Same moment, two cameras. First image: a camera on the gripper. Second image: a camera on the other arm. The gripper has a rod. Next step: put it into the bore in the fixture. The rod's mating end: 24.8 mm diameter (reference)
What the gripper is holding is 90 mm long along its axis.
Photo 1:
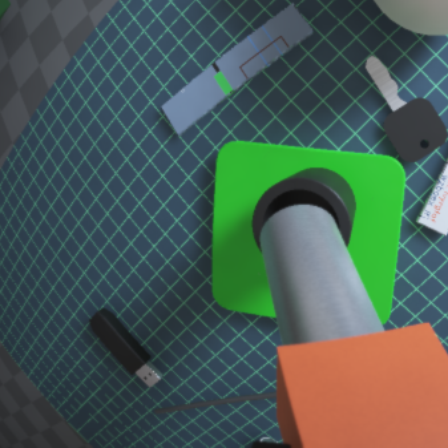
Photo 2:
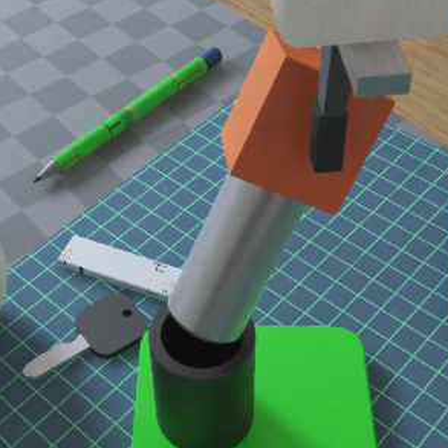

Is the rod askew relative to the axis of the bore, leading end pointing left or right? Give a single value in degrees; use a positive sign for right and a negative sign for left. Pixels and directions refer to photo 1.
-19

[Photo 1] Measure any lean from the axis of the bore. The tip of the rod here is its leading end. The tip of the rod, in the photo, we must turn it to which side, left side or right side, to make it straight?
right

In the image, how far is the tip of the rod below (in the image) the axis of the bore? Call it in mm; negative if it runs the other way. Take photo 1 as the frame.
0

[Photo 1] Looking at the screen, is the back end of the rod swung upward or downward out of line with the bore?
downward

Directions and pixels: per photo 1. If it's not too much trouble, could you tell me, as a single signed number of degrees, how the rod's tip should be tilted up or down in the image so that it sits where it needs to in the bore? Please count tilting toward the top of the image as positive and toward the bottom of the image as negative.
-26°

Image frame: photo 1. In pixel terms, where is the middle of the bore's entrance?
x=300, y=227

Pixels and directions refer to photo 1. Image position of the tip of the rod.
x=297, y=232

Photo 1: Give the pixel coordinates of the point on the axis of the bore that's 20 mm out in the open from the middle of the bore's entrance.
x=289, y=243

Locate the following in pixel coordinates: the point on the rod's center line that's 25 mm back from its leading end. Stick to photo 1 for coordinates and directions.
x=315, y=289

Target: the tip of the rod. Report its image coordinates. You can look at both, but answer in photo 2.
x=201, y=321

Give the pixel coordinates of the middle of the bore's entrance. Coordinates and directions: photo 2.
x=201, y=333

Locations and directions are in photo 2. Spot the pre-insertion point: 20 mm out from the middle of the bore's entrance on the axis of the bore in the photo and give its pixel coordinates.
x=200, y=293

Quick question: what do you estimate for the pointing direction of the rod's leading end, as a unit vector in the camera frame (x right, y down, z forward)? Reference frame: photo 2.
[-0.38, 0.87, 0.31]

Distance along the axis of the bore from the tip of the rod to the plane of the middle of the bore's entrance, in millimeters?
6 mm

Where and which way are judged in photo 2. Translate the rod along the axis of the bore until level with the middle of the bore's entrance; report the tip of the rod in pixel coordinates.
x=202, y=333

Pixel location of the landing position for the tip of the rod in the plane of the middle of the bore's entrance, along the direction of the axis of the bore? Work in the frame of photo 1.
x=300, y=228
